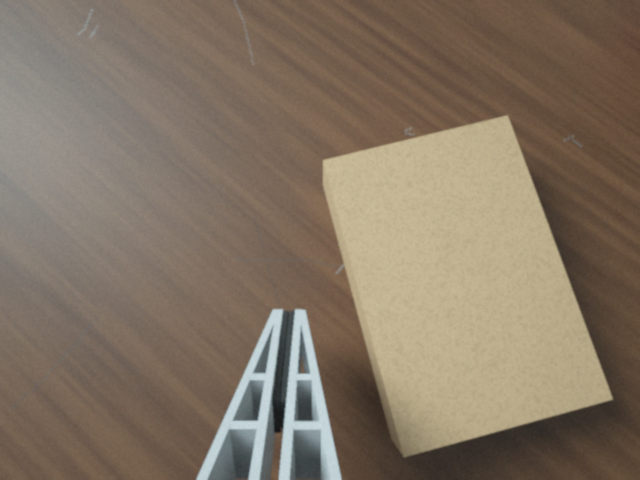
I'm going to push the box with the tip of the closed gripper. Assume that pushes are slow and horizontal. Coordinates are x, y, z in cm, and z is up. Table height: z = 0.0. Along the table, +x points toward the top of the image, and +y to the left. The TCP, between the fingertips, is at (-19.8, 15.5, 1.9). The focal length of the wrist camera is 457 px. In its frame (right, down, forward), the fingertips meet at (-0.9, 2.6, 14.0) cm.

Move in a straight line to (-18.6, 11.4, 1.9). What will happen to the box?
It slides along with almost no turn.

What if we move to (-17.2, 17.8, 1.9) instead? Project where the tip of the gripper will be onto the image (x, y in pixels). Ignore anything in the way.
(220, 240)
